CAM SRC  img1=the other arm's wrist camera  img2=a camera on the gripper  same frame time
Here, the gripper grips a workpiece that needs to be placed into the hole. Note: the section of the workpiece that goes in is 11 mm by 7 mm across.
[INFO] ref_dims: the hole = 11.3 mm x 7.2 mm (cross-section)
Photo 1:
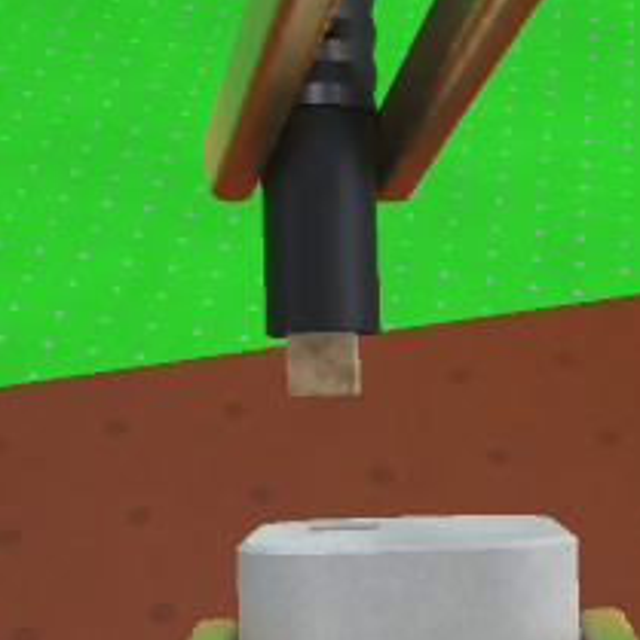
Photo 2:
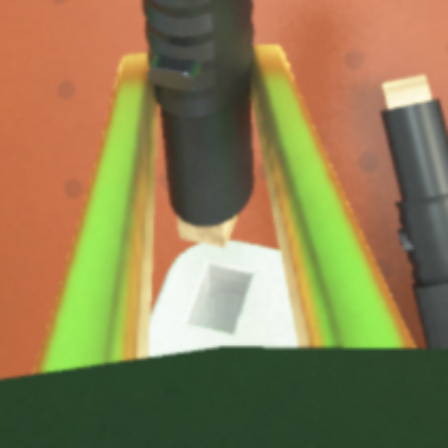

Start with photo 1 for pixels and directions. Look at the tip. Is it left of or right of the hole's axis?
Left
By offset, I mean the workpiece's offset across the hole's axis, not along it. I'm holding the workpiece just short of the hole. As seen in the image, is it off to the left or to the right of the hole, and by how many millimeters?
To the left, 1.2 mm
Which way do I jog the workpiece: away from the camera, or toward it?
toward
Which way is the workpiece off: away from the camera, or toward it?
away
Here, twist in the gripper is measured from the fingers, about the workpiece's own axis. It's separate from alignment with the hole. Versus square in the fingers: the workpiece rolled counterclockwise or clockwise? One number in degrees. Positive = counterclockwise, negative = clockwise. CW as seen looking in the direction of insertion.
-21
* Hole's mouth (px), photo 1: [340, 526]
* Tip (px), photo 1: [325, 395]
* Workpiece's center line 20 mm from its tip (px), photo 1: [319, 208]
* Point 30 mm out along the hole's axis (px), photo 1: [331, 239]
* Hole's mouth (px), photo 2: [220, 295]
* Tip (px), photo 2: [213, 216]
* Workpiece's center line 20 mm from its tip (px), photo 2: [206, 118]
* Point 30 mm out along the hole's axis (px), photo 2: [210, 156]
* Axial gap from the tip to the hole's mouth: 13.7 mm
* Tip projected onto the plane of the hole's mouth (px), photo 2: [218, 276]
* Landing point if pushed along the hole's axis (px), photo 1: [329, 524]
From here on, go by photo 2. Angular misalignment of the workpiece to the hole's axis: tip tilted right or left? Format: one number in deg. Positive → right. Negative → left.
0
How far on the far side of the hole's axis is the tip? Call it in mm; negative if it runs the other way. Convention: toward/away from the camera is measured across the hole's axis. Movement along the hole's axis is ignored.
3.6
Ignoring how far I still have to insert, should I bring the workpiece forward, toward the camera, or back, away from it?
I should bring it forward.
